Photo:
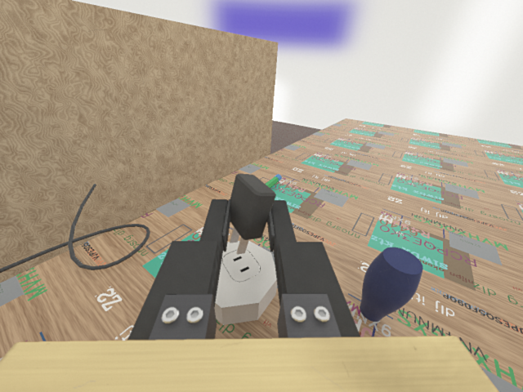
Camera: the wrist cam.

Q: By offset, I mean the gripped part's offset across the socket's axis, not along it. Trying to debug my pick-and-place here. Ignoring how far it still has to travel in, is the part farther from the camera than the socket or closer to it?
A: Closer

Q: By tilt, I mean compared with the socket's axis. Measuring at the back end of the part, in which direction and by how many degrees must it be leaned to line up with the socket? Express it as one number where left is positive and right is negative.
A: +14°

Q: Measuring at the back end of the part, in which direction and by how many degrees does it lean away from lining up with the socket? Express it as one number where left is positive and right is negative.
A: -14°

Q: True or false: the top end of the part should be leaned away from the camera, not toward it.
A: False

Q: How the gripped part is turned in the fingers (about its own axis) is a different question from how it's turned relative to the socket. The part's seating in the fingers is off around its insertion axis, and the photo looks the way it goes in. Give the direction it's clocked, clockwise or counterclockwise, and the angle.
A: counterclockwise, 29°

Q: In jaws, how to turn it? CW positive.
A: +29°

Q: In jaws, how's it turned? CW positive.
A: -29°

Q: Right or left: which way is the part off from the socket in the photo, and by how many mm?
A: Left, 3.1 mm
